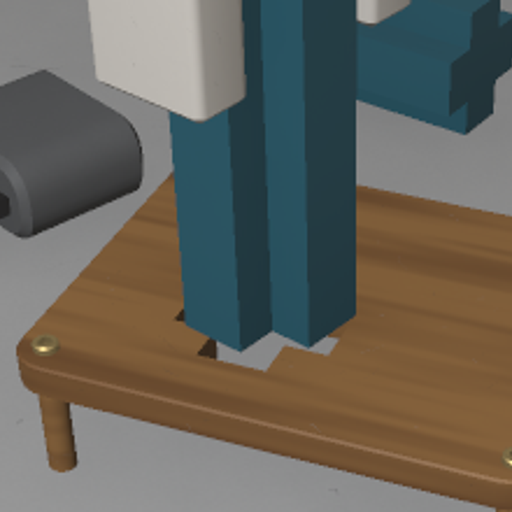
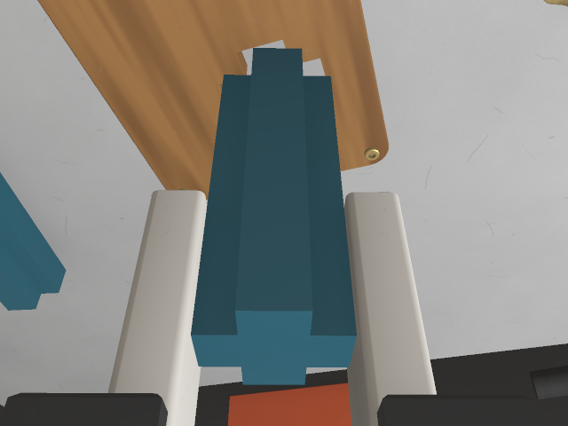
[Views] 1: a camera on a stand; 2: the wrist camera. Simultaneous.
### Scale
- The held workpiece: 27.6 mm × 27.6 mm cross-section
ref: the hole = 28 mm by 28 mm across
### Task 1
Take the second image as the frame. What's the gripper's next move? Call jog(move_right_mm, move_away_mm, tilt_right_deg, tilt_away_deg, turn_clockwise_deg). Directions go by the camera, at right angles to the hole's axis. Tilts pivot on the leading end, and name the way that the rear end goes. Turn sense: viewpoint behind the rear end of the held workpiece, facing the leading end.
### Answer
jog(-0.4, 1.4, 0, 0, -18)
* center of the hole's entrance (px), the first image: (264, 317)
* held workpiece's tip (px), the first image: (268, 301)
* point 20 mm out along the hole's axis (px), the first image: (260, 211)
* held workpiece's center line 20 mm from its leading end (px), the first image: (264, 193)
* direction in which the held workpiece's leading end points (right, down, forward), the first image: [0.00, 0.69, 0.72]
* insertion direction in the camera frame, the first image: [0.00, 0.69, 0.72]
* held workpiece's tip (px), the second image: (277, 94)
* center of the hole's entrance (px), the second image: (275, 90)
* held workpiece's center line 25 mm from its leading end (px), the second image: (276, 159)
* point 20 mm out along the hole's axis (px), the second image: (274, 138)
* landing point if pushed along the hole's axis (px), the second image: (277, 86)
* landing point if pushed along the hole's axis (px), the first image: (269, 321)
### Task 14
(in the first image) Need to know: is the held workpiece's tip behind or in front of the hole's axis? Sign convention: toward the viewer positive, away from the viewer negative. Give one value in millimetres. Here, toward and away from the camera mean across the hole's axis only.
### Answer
1.3
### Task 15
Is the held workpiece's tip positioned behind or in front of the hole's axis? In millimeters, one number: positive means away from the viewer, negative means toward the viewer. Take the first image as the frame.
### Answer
-1.3
